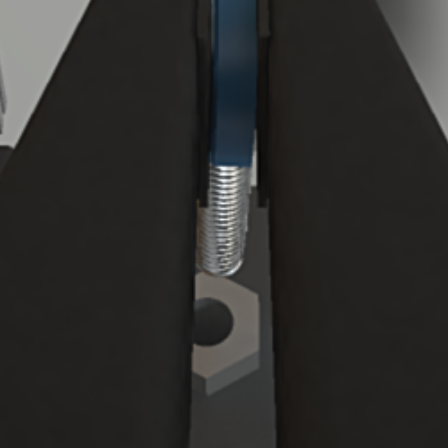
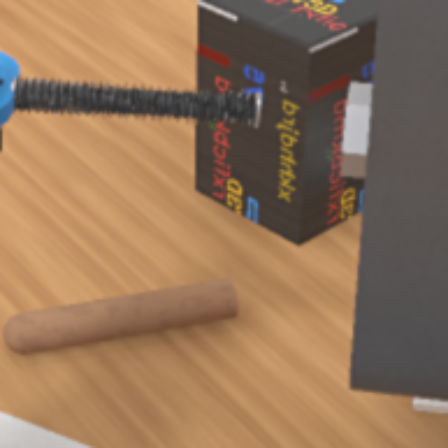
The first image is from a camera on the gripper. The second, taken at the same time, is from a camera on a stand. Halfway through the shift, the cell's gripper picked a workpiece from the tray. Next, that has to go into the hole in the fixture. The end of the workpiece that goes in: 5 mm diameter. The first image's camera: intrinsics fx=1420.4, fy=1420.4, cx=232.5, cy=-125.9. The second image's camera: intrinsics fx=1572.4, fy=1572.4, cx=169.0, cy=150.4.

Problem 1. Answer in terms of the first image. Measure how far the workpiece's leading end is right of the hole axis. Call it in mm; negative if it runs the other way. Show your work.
Tip at [218, 254], hole at [206, 321]
Gap along the axis ≈ 11.5 mm
Pushed straight in, it lands at [219, 314]
Its miss has a component of 12.3 px right
Scale that way ≈ 9.73 px/mm
Offset = 12.3 / 9.73 = 1.3 mm
Final answer: +1.3
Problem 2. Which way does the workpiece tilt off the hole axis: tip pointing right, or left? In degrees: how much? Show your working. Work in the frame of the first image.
Tip at [218, 254]
30 mm back along its center line: [228, 98]
If it were straight, that would be at [215, 58]
The difference has a component of 11.5 px right
At about 12.2 px/mm, that's 11.5 / 12.2 = 0.9 mm
Its rear end leans asin(0.9 / 30) = 2° that way, so its tip points left
Final answer: left, 2°
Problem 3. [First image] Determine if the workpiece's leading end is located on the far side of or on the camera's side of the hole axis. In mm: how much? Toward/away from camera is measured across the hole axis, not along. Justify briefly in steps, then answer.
The first image: tip at [218, 254], hole at [206, 321]
The second image: tip at [260, 109], hole at [346, 129]
Let g be the gap along the axis, d the offset away from the first image's camera, and s the offset to the right in the first image
s ≈ 1.3 mm
In the first image it looks 6.2 mm out along the axis: 0.48 g + 0.87 d - 0.01 s = 6.2
In the second image it looks 11.5 mm out along the axis: 1.0 g - 0.04 d + 0.02 s = 11.5
Solving: g = 11.5 mm, d = 0.8 mm
Final answer: far side, 0.8 mm
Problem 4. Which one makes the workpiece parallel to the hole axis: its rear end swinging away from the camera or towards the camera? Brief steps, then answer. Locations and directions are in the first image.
Tip at [218, 254]
30 mm back along its center line: [228, 98]
If it were straight, that would be at [215, 58]
The difference has a component of 37.5 px towards the camera
At about 9.67 px/mm, that's 37.5 / 9.67 = 3.9 mm
Its rear end leans asin(3.9 / 30) = 7° that way, so its tip points away from the camera
Final answer: away
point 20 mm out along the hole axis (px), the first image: [204, 212]
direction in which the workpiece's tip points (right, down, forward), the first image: [-0.04, 0.63, 0.78]
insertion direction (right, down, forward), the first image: [0.00, 0.72, 0.69]
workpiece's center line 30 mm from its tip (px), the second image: [33, 95]
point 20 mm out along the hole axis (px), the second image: [195, 114]
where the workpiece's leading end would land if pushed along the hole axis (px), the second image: [347, 117]
